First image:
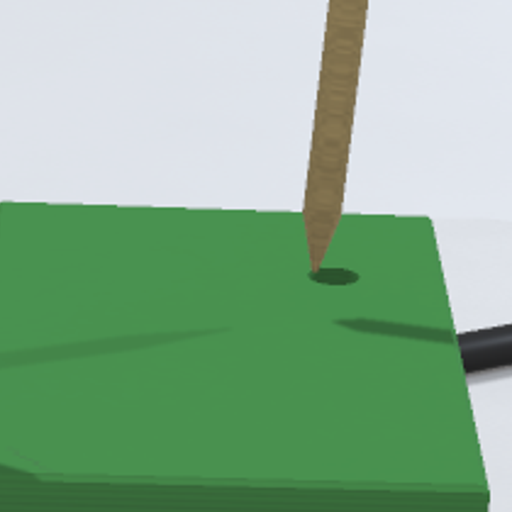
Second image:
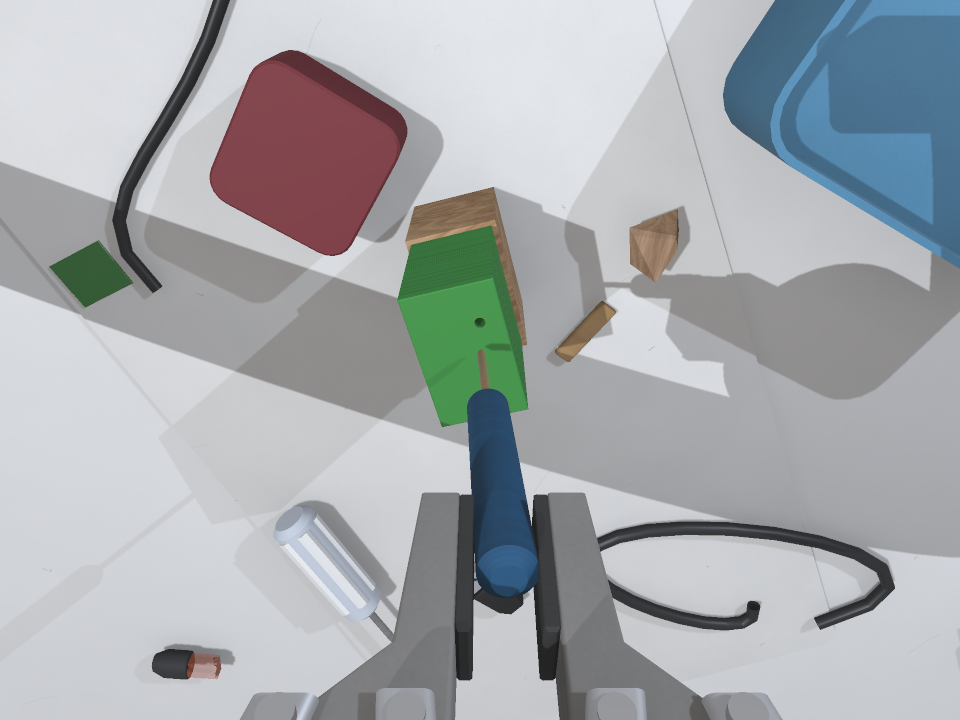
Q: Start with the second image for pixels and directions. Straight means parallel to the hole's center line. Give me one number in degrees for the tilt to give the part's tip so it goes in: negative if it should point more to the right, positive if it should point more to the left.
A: -3°
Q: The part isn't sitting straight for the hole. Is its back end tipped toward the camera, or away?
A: Toward
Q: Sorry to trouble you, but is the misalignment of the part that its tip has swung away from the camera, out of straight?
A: Yes
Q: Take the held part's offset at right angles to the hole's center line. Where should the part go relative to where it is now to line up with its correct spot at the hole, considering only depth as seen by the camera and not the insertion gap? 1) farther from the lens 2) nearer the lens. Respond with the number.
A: 2
